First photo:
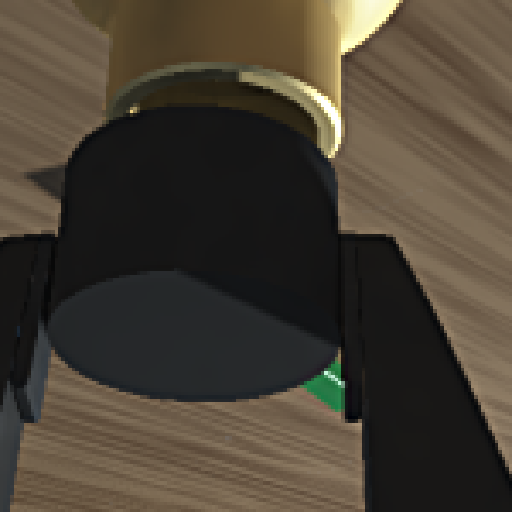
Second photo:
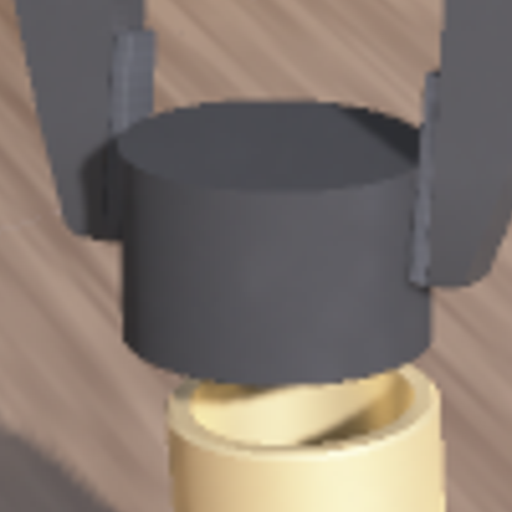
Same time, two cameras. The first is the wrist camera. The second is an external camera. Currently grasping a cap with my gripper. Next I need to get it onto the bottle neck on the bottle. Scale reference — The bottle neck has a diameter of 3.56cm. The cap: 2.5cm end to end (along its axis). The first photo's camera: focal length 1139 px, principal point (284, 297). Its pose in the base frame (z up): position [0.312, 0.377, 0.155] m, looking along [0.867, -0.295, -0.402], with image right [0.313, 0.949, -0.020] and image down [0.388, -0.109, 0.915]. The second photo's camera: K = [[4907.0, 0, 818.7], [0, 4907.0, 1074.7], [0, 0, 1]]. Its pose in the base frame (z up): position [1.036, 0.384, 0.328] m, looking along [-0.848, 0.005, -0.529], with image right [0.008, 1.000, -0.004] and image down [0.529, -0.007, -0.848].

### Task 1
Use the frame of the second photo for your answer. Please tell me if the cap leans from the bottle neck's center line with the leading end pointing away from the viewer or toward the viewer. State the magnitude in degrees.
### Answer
4 degrees toward
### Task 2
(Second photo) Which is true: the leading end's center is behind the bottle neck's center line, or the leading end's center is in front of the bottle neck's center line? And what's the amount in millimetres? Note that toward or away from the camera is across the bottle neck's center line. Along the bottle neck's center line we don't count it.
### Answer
0.7 mm behind
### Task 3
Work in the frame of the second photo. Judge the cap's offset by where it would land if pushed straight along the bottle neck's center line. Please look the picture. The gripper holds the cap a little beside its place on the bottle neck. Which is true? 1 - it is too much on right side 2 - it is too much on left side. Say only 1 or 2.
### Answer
2
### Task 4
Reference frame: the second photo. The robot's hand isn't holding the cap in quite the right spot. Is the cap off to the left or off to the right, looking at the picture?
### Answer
It's off to the left.
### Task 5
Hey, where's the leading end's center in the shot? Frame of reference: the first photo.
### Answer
(202, 188)
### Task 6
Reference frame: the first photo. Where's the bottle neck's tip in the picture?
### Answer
(222, 136)
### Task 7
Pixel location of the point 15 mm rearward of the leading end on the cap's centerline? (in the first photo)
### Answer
(198, 277)
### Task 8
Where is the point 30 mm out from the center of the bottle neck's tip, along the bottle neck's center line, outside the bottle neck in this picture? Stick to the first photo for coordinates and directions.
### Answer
(213, 322)
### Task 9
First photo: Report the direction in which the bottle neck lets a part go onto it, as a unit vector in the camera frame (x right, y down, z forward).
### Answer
[0.02, -0.92, 0.40]
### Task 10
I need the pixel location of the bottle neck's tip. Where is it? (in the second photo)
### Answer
(302, 398)
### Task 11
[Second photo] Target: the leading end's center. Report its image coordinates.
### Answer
(278, 335)
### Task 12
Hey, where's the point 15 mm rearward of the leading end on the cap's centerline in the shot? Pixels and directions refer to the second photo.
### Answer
(276, 223)
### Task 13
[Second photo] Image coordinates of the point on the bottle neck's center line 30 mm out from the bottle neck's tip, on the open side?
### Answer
(288, 180)
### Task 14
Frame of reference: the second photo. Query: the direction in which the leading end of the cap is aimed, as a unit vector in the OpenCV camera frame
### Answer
[-0.04, 0.89, 0.46]
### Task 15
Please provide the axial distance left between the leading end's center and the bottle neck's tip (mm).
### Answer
8.7
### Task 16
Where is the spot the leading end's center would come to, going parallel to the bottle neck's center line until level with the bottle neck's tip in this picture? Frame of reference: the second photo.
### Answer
(282, 397)
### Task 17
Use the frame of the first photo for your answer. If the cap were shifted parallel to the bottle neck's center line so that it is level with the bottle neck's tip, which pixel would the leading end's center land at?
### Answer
(205, 137)
